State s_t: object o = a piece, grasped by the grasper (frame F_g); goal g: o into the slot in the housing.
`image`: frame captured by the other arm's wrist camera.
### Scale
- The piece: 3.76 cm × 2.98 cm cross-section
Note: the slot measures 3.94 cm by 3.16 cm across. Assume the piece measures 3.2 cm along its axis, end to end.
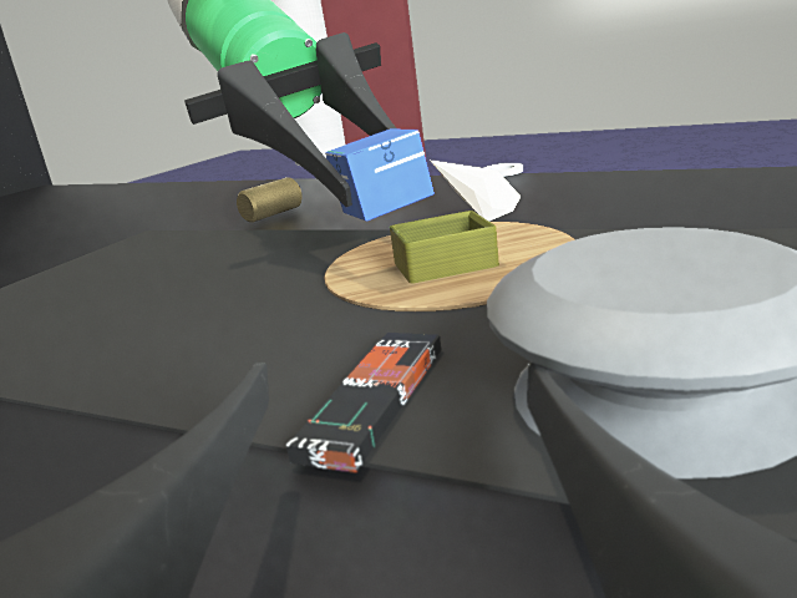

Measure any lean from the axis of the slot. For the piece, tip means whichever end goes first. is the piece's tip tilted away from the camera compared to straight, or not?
yes
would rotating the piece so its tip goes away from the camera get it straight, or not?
no
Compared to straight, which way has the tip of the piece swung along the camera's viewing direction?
Away from the camera
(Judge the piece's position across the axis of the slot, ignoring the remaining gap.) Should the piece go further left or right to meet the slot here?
right
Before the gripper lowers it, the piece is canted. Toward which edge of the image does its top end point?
Left
